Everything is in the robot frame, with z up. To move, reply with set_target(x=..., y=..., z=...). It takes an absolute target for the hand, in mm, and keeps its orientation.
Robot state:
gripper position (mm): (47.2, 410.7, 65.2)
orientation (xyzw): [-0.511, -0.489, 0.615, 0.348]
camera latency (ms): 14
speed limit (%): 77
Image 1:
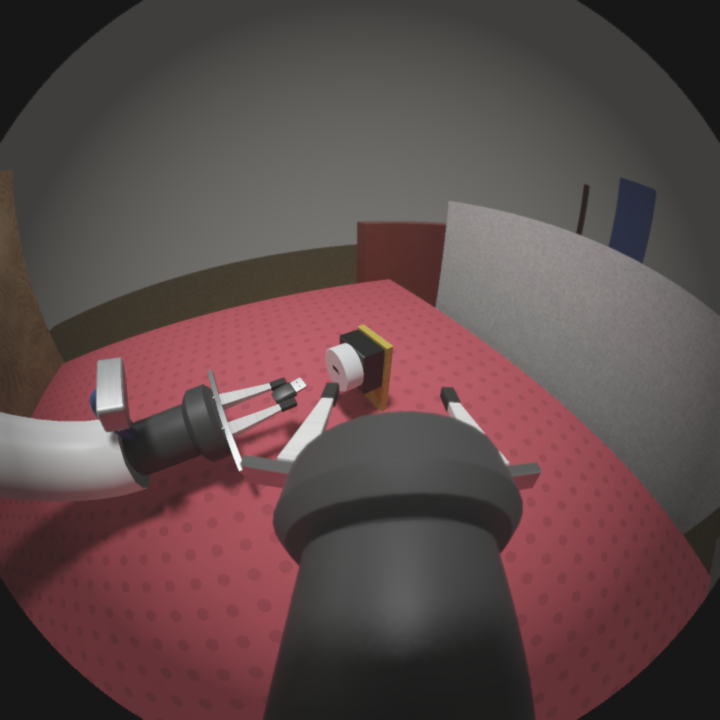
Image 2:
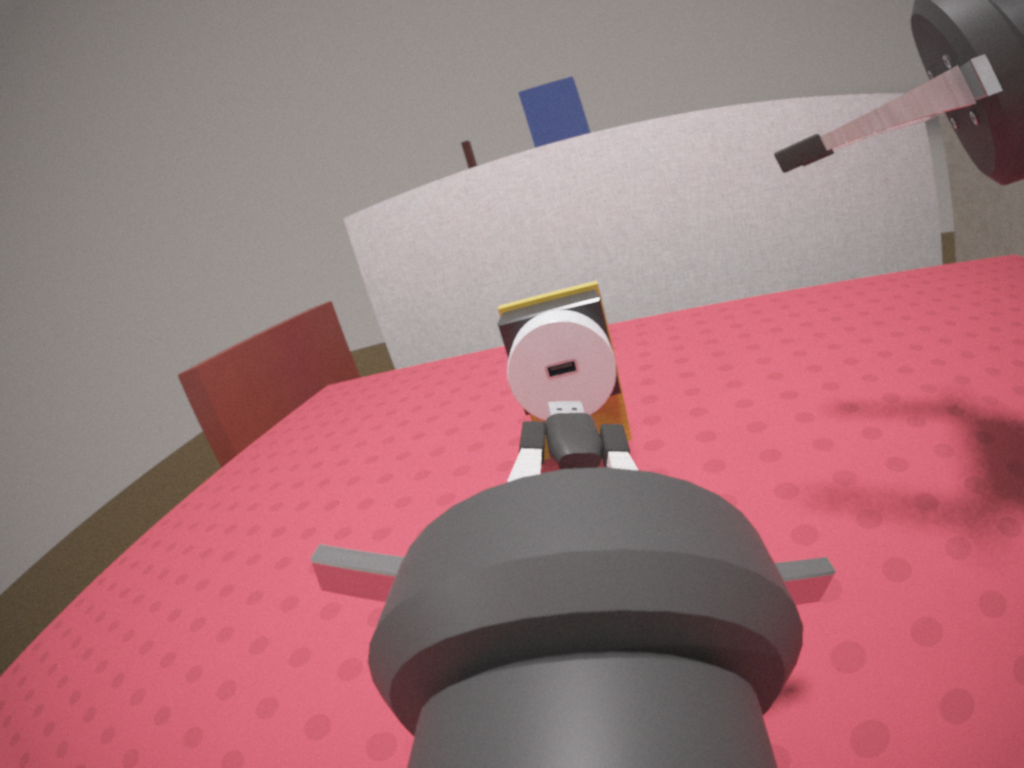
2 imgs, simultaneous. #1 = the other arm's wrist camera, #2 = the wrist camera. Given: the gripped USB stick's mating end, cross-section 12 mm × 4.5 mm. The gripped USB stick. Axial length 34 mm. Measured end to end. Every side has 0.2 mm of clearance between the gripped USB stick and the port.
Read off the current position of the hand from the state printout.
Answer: (47.2, 410.7, 65.2)
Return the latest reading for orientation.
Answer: [-0.511, -0.489, 0.615, 0.348]
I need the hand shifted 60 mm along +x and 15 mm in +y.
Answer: set_target(x=107.2, y=425.7, z=65.2)
